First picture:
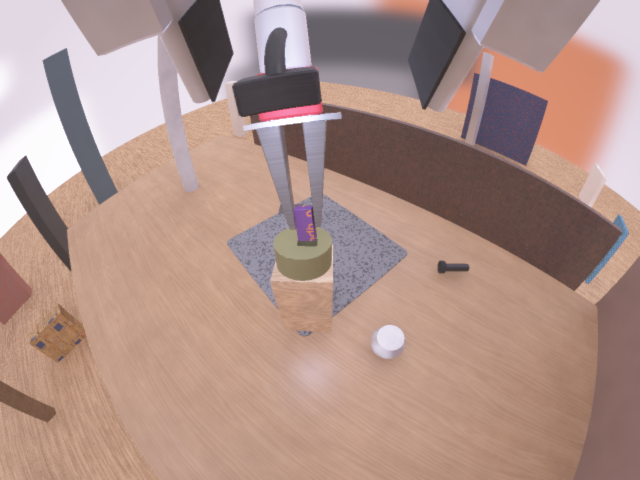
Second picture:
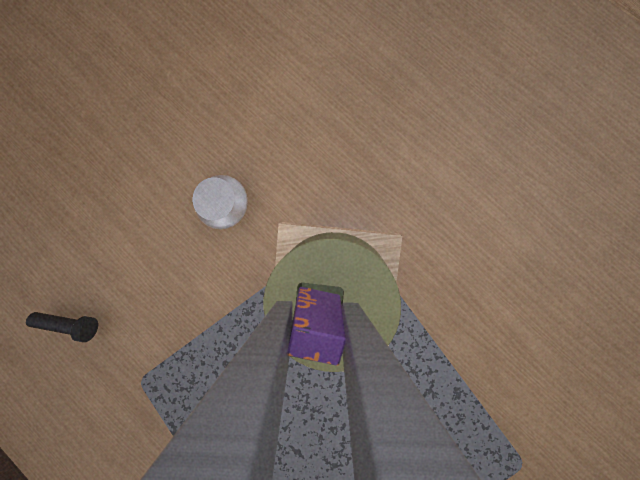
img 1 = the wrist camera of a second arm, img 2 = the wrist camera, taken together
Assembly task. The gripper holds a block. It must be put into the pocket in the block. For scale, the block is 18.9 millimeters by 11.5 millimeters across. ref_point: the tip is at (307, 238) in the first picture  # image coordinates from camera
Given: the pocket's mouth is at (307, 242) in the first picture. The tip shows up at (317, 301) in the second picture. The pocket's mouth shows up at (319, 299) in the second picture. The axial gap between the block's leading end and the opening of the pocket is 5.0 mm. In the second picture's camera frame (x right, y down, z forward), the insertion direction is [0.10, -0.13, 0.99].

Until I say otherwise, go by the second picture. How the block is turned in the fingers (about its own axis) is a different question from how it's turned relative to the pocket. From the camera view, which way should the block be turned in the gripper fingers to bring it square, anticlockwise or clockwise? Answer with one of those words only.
anticlockwise
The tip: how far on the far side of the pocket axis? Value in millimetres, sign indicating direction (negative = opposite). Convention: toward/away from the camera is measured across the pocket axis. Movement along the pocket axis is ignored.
-0.6
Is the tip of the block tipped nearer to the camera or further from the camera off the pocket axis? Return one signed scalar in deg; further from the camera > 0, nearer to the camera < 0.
-6
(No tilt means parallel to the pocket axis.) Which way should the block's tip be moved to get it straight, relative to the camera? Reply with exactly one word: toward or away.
away
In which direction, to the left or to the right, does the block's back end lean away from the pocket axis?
Right
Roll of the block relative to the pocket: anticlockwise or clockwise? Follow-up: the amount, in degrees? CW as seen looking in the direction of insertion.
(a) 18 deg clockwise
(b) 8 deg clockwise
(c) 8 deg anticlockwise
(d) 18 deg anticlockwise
b
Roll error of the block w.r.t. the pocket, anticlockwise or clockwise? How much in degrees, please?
8 deg clockwise
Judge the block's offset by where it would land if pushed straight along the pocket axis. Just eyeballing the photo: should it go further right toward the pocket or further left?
It should go further right.
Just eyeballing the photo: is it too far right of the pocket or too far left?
It's too far left.
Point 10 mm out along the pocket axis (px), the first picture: (307, 234)
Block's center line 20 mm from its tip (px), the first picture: (305, 222)
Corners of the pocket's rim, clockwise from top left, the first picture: (298, 238), (317, 238), (317, 246), (296, 246)
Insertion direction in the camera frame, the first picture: [0.02, 0.81, 0.58]
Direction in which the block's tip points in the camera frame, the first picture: [0.10, 0.88, 0.47]
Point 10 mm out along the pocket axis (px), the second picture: (317, 306)
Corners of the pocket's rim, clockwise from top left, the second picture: (297, 281), (344, 287), (341, 317), (294, 312)
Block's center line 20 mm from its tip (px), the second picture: (316, 323)
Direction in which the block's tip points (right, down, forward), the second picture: [0.02, -0.25, 0.97]
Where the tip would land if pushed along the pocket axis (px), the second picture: (318, 298)
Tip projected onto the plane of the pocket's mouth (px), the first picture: (307, 242)
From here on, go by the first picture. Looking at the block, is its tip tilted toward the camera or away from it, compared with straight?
toward
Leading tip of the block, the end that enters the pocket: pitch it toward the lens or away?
Away
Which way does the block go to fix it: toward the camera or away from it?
Away from the camera, 0.8 mm.
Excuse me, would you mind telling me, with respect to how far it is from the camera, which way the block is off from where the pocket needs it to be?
Too near the camera
